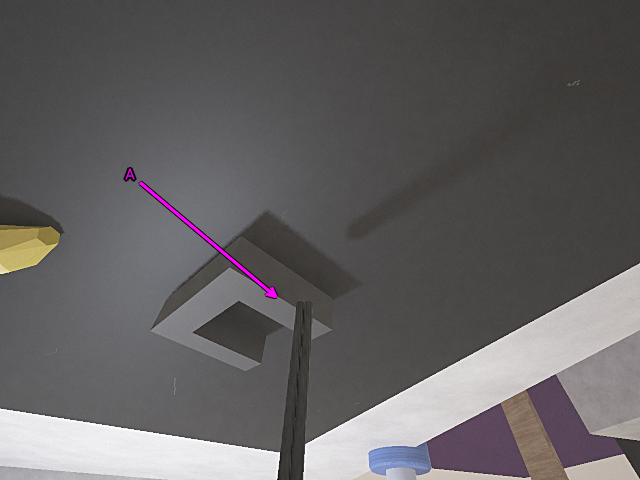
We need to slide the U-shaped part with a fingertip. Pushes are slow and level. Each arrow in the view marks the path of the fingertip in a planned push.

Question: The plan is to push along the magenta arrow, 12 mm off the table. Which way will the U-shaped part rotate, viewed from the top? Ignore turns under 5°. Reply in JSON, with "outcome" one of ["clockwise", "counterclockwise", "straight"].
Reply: {"outcome": "clockwise"}
